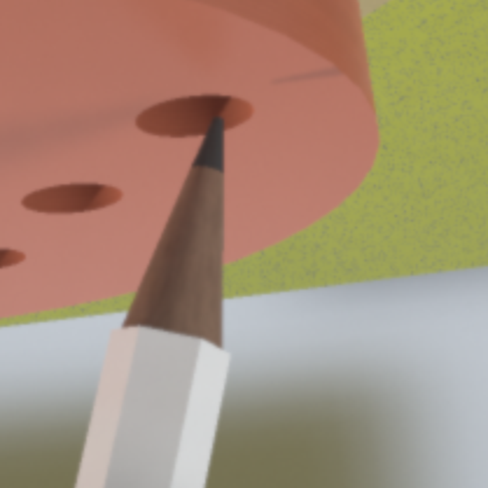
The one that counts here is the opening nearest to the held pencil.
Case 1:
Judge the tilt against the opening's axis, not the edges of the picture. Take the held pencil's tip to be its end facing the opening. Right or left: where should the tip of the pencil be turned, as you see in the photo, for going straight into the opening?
left
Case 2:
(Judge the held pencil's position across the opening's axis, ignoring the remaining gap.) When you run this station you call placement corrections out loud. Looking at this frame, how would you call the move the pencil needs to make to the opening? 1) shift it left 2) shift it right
1
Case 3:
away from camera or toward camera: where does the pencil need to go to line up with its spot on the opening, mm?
away from camera, 5.9 mm
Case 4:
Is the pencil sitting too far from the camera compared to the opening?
No
